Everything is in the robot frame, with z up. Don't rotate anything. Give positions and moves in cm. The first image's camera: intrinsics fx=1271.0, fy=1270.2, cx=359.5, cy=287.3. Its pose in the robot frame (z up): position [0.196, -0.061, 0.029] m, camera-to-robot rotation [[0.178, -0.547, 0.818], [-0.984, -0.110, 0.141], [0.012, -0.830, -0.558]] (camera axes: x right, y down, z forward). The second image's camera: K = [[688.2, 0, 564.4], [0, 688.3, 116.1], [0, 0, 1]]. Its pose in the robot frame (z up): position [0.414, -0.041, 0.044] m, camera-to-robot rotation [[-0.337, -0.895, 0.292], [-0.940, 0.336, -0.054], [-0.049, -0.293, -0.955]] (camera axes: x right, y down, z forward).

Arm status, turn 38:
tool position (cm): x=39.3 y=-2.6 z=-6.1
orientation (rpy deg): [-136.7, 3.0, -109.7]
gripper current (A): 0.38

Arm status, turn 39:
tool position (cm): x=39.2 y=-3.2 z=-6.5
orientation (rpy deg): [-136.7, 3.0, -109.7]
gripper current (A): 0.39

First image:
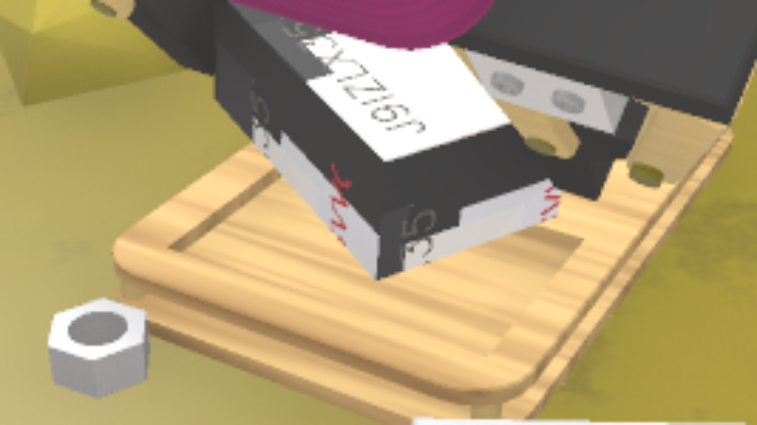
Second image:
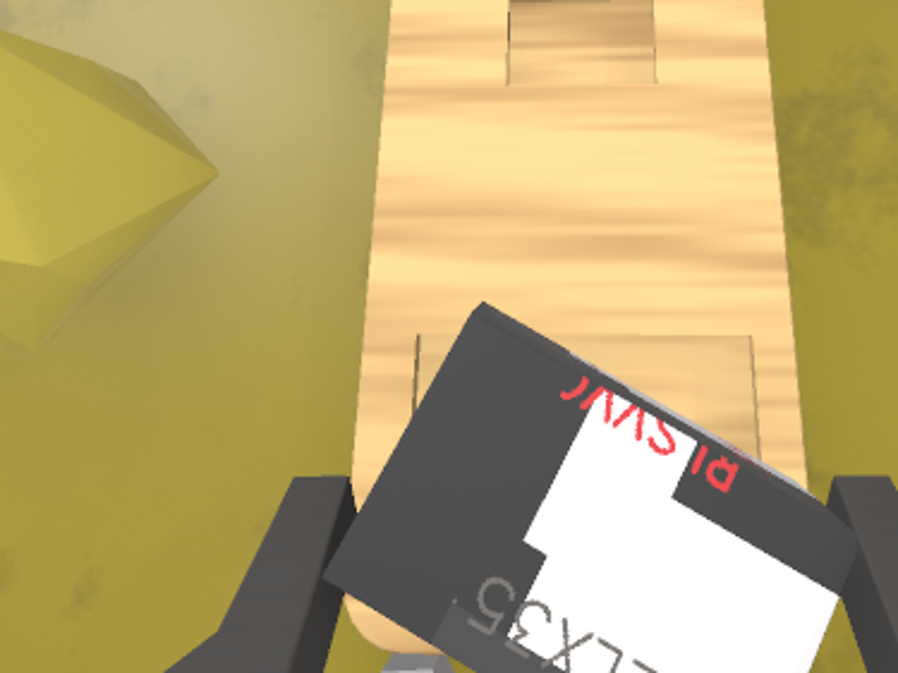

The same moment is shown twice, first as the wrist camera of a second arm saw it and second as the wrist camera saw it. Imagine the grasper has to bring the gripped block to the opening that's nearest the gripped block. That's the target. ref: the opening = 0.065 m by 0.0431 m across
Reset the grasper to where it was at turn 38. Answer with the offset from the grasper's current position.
x=0.1 y=0.6 z=0.4
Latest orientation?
[-136.7, 3.0, -109.7]
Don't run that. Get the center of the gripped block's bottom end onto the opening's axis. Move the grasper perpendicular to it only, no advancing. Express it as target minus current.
x=0.2 y=0.0 z=0.0
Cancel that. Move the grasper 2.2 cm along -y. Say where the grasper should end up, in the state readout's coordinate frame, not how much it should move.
x=39.2 y=-5.4 z=-6.5
